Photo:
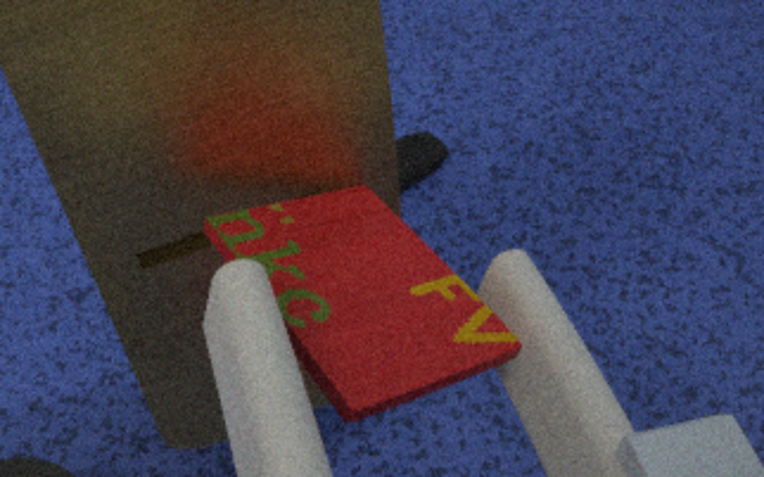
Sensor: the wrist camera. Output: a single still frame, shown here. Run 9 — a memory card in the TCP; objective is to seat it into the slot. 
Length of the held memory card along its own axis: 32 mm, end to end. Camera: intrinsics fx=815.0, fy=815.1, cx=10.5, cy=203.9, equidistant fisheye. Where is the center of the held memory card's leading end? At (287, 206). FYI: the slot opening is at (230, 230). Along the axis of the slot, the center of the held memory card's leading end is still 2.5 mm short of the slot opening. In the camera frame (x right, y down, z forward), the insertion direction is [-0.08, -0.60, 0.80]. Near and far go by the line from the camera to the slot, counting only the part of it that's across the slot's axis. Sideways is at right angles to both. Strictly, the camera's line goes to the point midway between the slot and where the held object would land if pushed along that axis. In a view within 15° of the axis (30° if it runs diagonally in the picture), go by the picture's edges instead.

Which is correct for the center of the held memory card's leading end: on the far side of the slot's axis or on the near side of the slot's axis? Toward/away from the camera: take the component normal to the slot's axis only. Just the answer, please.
Near side
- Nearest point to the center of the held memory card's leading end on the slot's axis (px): (236, 243)
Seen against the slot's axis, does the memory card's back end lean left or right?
Right
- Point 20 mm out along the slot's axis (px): (279, 342)
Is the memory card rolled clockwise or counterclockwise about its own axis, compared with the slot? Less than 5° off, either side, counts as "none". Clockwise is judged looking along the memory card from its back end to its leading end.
Clockwise
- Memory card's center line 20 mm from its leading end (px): (379, 308)
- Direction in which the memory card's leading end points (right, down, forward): [-0.27, -0.55, 0.79]
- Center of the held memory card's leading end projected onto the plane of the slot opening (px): (281, 194)
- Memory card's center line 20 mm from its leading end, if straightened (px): (347, 318)
